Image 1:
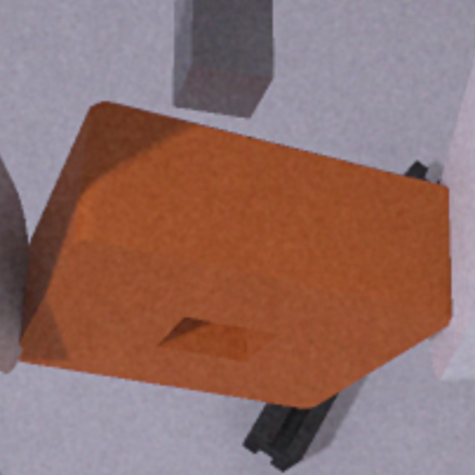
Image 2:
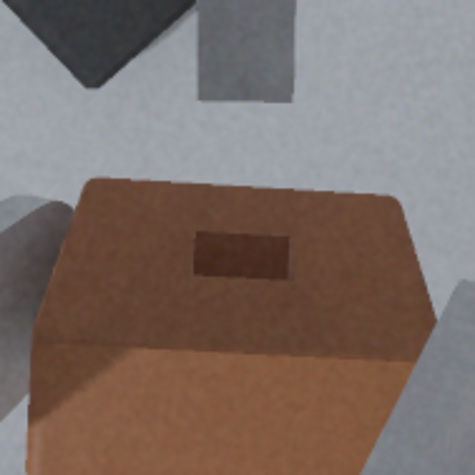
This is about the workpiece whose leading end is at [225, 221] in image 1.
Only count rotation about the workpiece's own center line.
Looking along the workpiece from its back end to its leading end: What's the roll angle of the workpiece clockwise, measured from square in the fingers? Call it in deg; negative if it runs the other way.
22
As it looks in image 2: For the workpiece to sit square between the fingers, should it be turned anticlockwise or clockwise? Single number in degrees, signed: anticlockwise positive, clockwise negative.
-22
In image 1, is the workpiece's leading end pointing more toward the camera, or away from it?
away
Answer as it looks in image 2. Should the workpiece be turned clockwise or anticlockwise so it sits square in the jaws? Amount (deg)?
clockwise, 22 degrees
